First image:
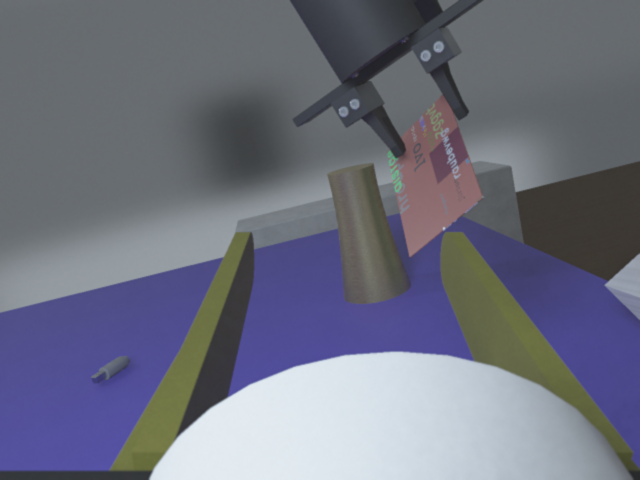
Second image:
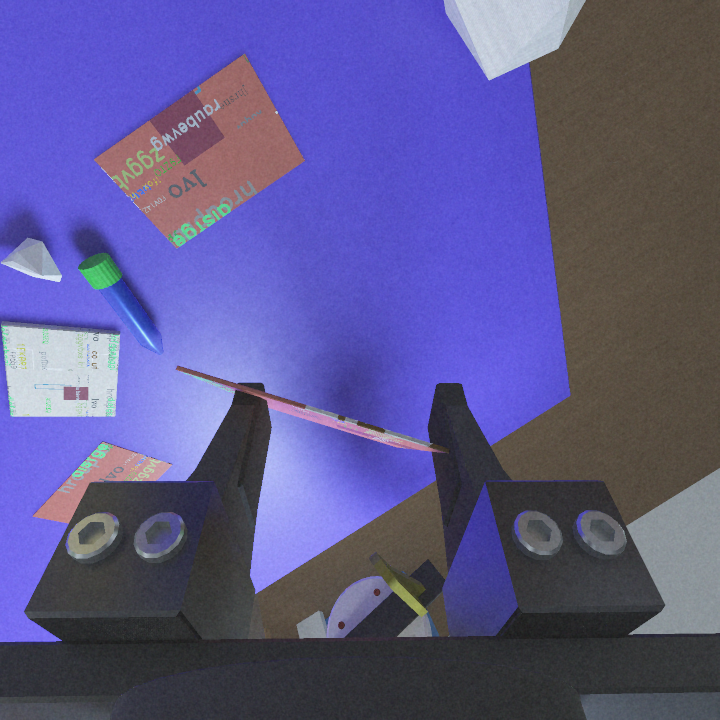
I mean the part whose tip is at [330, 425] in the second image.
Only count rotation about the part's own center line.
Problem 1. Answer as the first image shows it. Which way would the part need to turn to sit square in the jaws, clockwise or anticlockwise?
clockwise

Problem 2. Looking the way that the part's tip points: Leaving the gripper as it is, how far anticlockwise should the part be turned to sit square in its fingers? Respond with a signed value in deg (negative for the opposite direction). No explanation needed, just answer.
17
